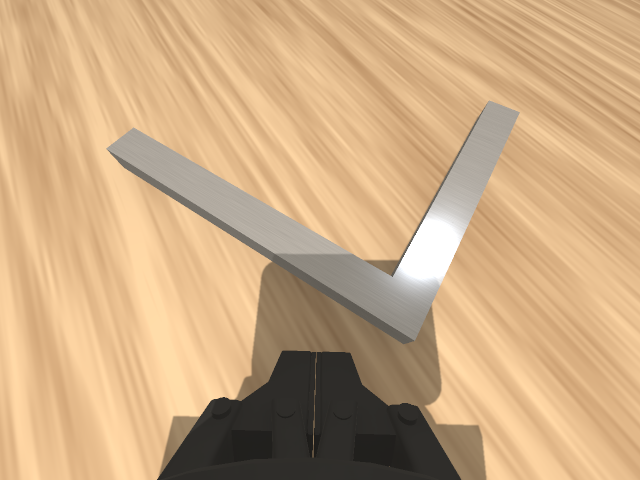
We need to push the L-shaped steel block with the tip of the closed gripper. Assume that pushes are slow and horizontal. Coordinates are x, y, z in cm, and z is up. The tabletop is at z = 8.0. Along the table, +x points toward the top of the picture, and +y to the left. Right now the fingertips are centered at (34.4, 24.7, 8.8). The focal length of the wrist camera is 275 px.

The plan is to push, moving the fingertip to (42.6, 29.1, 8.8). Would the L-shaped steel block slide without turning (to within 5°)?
No
